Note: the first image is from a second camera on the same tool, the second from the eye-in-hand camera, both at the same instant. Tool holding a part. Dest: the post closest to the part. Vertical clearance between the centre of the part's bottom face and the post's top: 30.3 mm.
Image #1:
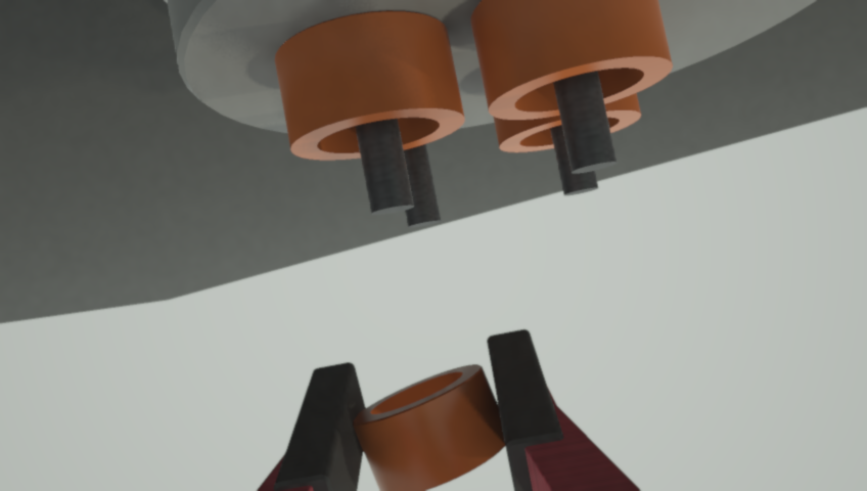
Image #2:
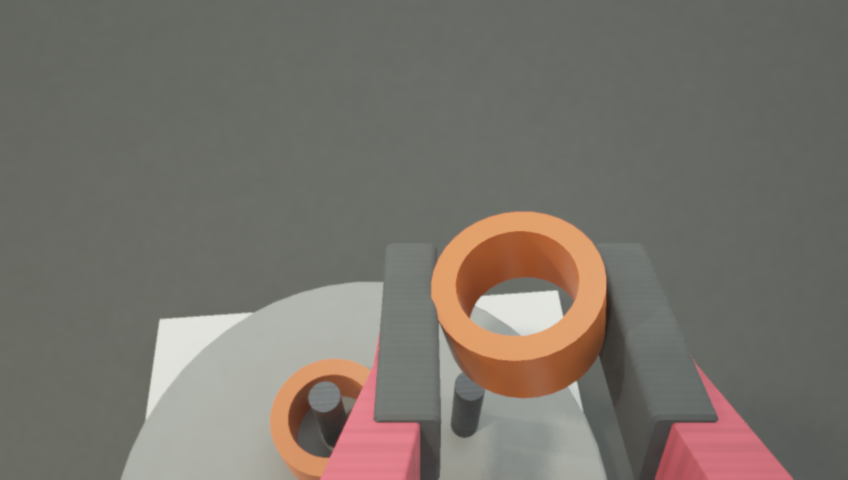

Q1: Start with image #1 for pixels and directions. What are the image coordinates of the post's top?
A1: (424, 224)

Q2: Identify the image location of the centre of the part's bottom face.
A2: (416, 392)

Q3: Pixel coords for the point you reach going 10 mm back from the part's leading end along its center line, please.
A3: (437, 442)

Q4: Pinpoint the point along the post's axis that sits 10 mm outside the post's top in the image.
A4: (434, 276)

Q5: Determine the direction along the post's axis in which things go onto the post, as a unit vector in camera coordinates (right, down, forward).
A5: [-0.19, -0.98, 0.07]

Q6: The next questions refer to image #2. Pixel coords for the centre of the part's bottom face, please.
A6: (524, 324)

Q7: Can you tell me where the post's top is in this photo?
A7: (470, 385)

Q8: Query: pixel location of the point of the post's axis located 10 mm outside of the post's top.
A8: (473, 365)

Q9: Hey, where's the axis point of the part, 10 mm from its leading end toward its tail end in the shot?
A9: (518, 293)

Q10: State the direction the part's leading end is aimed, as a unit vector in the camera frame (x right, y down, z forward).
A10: [0.20, 0.57, 0.79]

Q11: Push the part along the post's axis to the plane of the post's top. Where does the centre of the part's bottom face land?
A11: (505, 390)

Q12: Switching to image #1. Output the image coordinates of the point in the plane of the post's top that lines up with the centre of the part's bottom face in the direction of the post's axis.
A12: (386, 231)

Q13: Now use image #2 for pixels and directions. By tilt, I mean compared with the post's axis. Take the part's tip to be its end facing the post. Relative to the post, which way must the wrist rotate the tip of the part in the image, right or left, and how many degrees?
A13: Left, 12 degrees

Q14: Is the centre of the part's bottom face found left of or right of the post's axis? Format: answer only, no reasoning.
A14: right

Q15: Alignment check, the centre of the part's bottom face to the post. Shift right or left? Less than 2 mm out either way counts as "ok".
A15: left

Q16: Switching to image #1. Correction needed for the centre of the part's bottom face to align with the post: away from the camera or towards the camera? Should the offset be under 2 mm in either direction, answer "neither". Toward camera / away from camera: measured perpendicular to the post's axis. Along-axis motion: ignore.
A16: neither

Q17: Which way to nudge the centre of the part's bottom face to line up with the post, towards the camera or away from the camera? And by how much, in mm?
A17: away, 1 mm
